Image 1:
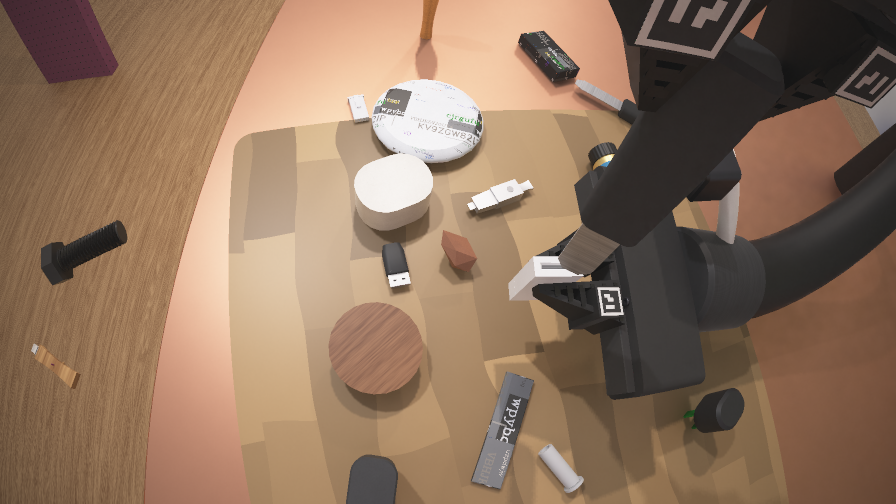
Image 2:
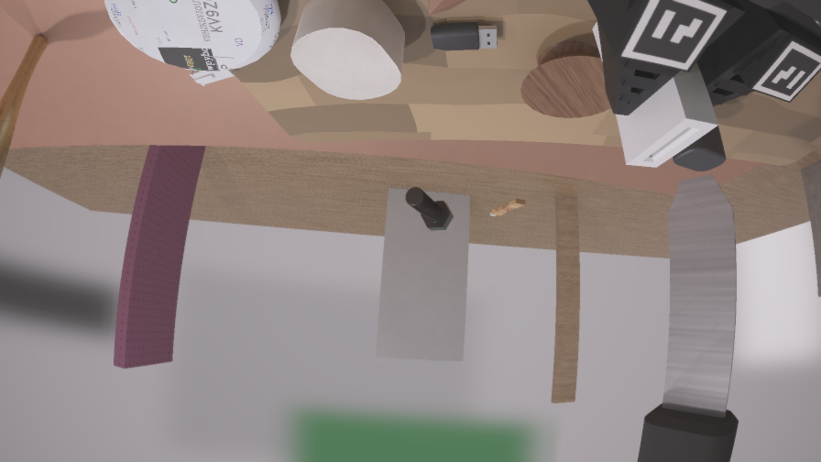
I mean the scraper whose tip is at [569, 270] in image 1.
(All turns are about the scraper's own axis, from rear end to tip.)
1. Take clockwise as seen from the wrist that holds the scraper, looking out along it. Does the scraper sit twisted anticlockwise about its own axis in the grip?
No

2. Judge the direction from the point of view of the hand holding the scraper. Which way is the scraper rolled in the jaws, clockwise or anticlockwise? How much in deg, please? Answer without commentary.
27° clockwise
